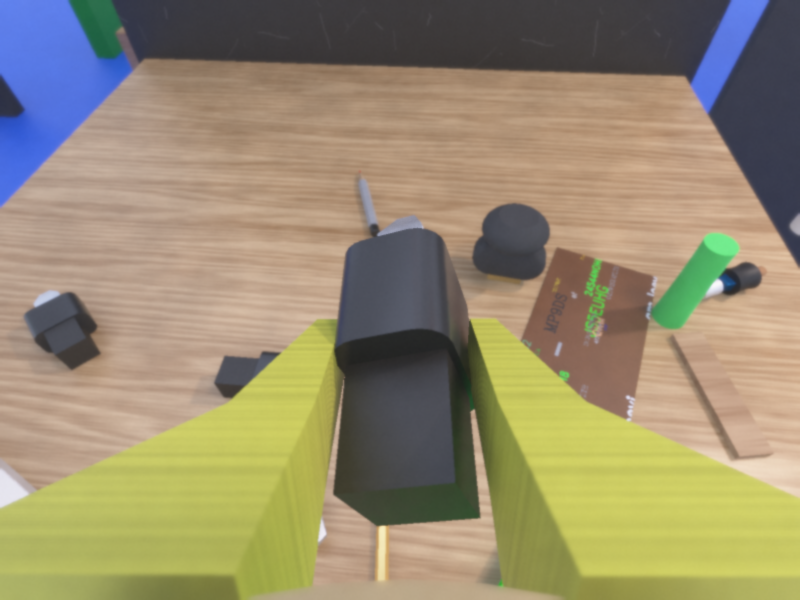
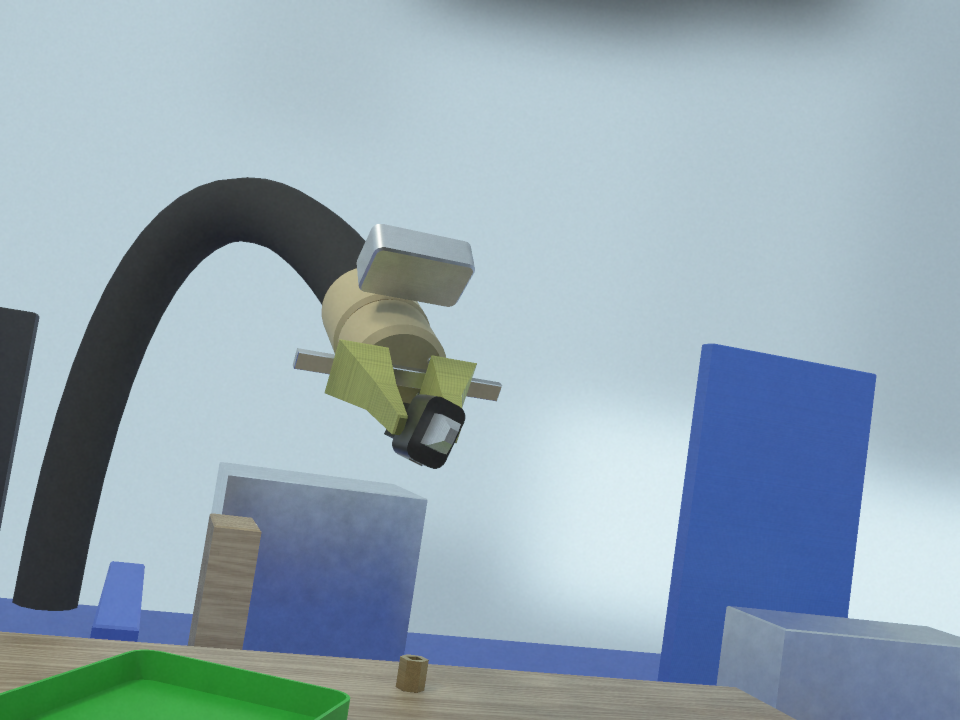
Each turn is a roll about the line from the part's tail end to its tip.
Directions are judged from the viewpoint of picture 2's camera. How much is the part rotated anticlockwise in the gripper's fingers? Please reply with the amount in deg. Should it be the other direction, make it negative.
-18
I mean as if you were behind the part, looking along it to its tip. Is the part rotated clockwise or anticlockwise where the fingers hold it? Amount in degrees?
anticlockwise, 18 degrees
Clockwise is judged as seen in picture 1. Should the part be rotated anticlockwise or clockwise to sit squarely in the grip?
clockwise
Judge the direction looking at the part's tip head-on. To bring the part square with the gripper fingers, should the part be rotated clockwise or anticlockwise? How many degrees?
anticlockwise, 18 degrees
